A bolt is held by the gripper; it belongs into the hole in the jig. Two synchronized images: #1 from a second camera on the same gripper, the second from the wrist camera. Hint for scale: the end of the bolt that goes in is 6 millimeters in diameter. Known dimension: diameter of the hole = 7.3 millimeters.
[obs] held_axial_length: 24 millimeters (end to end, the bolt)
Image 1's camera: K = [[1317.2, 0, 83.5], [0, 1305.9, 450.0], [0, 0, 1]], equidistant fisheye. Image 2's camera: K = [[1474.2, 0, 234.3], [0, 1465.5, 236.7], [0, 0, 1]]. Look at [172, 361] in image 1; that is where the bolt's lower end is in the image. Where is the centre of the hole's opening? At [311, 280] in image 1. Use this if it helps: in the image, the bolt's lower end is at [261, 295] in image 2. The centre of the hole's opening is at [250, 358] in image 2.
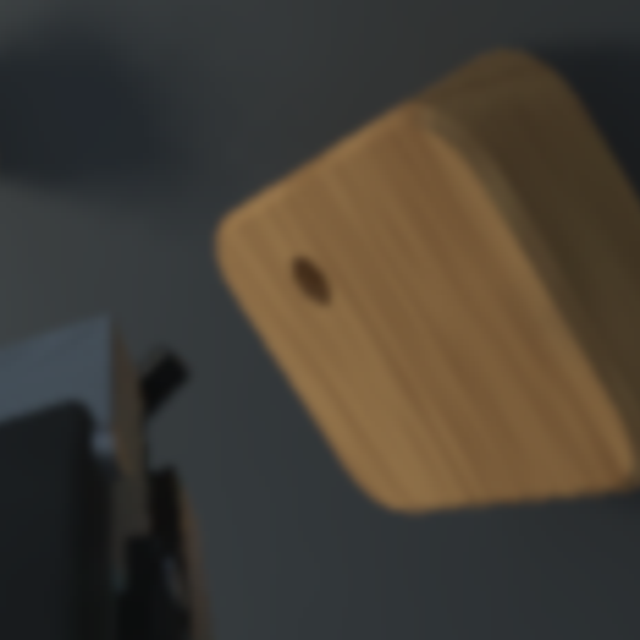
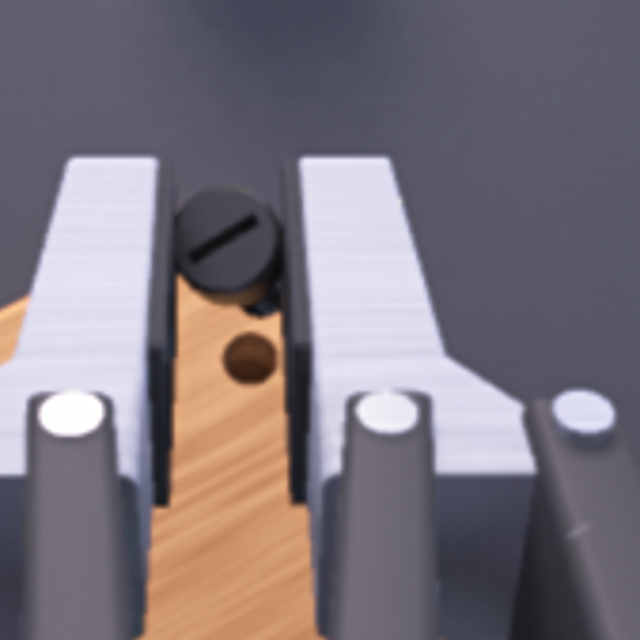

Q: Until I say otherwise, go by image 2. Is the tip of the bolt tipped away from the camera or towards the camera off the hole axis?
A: away

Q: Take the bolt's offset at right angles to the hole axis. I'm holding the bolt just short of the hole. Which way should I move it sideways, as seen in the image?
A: Left.

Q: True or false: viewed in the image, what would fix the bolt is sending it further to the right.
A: False

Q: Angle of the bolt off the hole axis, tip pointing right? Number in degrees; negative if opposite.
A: +10

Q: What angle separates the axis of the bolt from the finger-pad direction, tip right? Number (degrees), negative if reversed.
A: +10

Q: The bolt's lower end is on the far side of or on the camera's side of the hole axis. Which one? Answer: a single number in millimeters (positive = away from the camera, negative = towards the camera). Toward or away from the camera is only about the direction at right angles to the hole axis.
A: +1.4

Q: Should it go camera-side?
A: Yes.

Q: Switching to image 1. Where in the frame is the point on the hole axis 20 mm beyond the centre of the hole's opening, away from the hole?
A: [189, 364]

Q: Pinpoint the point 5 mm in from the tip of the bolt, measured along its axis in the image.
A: [145, 390]

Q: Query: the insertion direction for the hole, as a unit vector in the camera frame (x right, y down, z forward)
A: [0.78, -0.55, 0.29]

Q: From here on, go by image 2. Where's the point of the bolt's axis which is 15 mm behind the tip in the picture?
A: [239, 261]

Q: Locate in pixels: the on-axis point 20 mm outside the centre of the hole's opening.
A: [254, 310]

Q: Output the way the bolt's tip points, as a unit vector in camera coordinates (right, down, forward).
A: [0.17, 0.27, 0.95]

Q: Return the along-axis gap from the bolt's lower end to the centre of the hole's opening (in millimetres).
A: 21.3

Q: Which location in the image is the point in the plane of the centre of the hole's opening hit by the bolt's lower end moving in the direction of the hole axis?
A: [256, 348]

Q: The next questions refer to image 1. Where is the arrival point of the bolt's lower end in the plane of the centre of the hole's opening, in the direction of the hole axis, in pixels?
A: [302, 272]

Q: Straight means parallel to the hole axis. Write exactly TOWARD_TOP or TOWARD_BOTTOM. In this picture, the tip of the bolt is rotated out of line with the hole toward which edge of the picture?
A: TOWARD_TOP

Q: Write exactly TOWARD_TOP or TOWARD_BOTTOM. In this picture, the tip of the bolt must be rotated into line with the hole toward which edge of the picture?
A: TOWARD_BOTTOM
